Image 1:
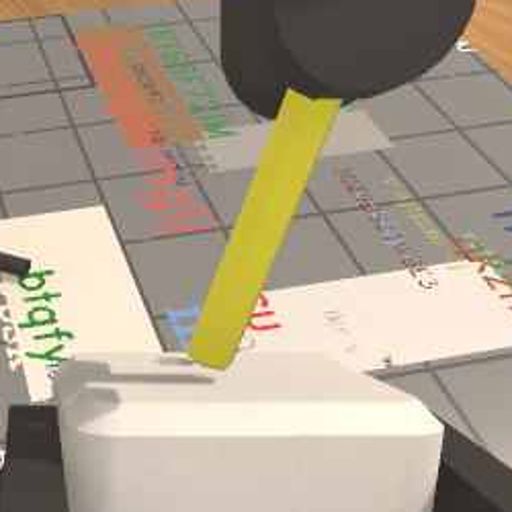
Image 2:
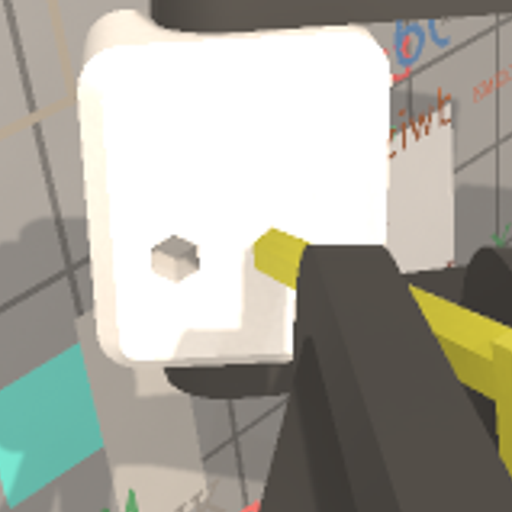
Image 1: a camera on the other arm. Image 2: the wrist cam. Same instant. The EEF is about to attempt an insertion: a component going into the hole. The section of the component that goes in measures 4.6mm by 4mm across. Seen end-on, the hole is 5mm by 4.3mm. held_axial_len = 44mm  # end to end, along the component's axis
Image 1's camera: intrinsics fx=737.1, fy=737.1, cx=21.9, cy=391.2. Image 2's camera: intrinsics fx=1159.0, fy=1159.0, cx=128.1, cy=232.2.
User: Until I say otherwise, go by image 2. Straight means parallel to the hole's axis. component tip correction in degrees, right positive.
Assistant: 16
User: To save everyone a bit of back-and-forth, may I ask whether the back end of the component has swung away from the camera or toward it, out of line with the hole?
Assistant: Toward
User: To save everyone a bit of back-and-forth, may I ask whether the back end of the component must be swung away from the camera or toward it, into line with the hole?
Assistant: Away
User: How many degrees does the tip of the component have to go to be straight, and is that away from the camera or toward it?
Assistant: 12°, toward the camera
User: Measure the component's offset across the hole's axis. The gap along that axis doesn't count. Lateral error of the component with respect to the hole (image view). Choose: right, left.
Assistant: Right
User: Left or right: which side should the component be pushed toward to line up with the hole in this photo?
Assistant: left
